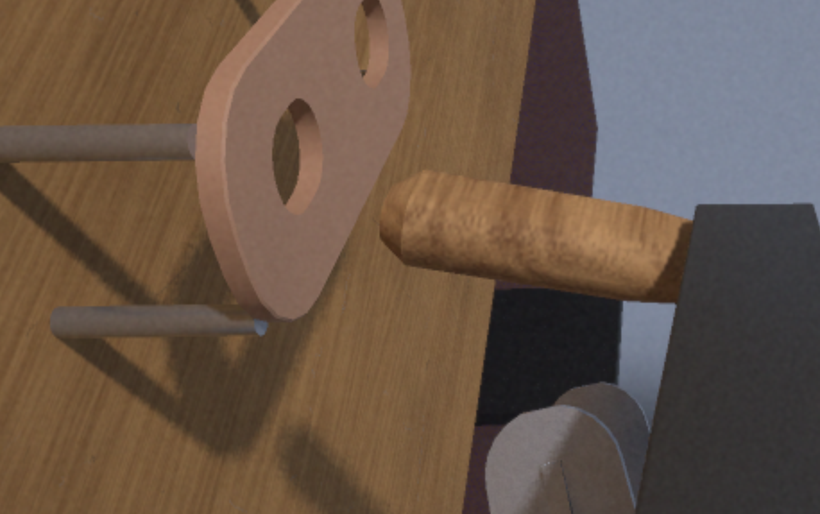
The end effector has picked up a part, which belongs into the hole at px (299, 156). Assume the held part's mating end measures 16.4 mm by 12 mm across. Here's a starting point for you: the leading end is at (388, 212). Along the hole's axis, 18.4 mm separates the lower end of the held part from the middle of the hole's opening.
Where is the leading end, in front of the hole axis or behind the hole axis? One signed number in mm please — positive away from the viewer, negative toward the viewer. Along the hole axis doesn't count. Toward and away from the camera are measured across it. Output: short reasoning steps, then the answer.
Leading end at (388, 212), hole at (299, 156)
Gap along the axis ≈ 18.4 mm
Pushed straight in, it lands at (265, 214)
Its miss has a component of 37.4 px toward the viewer
Scale that way ≈ 2.7 px/mm
Offset = 37.4 / 2.7 = 13.9 mm
Answer: -13.9
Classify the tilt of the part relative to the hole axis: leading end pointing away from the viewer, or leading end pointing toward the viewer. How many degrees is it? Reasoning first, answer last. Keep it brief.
If it were straight, the part would be seen about 72° from end-on
It's seen about 77° from end-on
Its back end leans 77 - 72 = 5° away from the viewer, so its leading end points toward the viewer
Answer: toward, 5°
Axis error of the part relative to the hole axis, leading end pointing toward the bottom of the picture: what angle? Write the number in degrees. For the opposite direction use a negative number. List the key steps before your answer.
Leading end at (388, 212)
30 mm back along its center line: (588, 245)
If it were straight, that would be at (589, 209)
The difference has a component of 36.4 px toward the bottom of the picture
At about 6.63 px/mm, that's 36.4 / 6.63 = 5.5 mm
Its back end leans asin(5.5 / 30) = 11° that way, so its leading end points toward the top of the picture
Answer: -11
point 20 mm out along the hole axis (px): (423, 155)
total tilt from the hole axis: 11°
